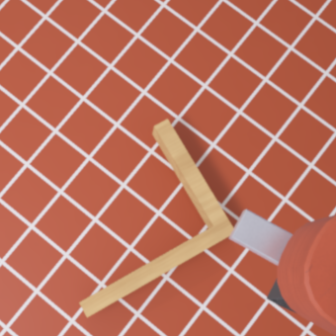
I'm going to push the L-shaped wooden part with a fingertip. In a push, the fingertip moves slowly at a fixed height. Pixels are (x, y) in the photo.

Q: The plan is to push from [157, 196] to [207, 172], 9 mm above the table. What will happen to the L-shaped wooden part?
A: It slides, and turns clockwise by about 10° (seen from above).
